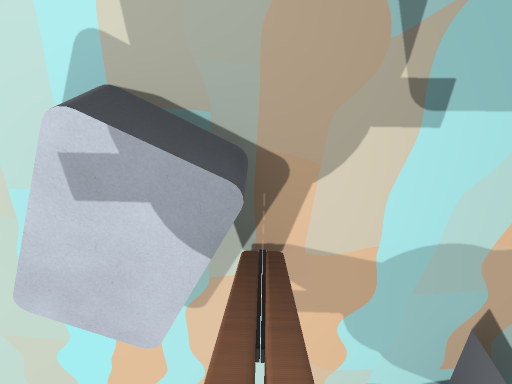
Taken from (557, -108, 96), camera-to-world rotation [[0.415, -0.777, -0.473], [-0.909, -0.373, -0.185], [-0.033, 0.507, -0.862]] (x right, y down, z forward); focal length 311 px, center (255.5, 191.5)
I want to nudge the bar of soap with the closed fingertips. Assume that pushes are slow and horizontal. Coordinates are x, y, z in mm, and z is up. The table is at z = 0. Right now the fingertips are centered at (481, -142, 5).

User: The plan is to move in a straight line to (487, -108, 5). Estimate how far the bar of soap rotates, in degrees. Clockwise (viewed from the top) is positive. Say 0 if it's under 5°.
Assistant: -17

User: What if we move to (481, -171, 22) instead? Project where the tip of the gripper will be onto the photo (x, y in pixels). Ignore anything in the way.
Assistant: (337, 318)
